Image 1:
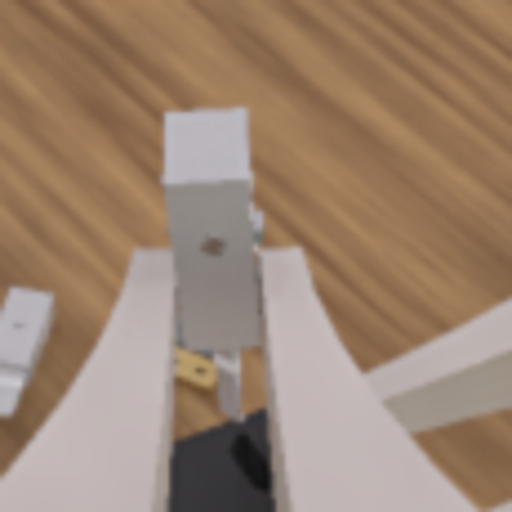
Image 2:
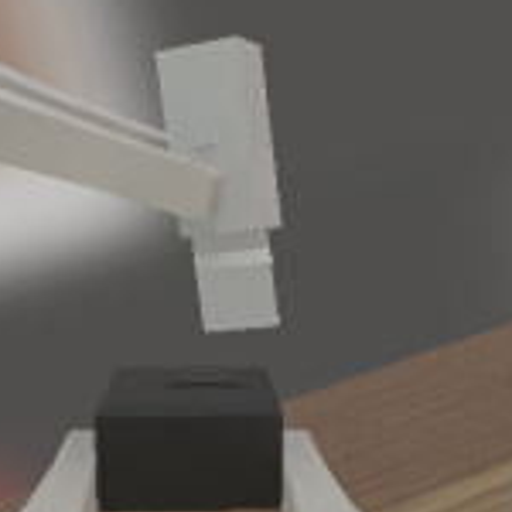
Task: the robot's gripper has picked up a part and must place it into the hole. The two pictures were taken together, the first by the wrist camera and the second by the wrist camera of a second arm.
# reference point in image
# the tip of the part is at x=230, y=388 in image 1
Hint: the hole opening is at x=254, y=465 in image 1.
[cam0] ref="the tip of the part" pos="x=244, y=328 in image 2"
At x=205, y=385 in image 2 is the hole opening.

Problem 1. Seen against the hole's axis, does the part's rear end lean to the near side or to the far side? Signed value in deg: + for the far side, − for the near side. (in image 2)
5
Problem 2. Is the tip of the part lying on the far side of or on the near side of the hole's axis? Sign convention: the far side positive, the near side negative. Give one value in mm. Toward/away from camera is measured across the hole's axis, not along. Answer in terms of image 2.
0.4
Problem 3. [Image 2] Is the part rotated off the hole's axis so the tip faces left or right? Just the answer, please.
Right
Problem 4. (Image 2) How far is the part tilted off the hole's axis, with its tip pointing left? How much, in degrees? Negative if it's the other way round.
-8
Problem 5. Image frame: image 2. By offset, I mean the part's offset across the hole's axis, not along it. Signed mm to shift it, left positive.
6.6 mm
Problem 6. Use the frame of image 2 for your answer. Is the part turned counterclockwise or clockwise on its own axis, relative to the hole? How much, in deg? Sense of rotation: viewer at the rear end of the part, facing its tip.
Clockwise, 25°
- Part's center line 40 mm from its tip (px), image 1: x=209, y=180
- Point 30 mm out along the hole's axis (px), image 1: x=246, y=302
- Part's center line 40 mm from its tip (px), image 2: x=213, y=86
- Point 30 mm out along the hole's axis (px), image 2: x=205, y=208
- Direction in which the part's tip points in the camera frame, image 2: [0.11, 0.97, 0.20]
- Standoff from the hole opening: 10.1 mm
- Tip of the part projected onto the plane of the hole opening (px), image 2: x=243, y=384
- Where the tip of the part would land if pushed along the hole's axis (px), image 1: x=233, y=439
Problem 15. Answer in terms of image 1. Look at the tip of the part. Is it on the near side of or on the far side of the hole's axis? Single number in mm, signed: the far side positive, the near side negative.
5.9
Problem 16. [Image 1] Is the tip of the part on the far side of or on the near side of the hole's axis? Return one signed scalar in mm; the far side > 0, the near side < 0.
5.9
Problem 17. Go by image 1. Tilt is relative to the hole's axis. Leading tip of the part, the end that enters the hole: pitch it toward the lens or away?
Toward the lens
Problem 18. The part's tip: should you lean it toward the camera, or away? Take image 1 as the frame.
toward
